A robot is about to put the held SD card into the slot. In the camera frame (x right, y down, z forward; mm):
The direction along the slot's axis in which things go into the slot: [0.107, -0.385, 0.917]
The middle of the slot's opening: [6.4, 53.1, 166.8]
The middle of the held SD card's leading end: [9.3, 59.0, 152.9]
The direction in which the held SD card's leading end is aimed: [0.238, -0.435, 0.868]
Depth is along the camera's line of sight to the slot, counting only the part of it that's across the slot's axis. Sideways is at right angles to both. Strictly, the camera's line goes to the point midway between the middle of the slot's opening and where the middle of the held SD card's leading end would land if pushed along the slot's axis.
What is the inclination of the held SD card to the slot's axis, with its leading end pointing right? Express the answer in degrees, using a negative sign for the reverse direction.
7

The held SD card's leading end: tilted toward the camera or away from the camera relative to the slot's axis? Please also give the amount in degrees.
toward, 4°

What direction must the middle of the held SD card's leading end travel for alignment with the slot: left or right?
left
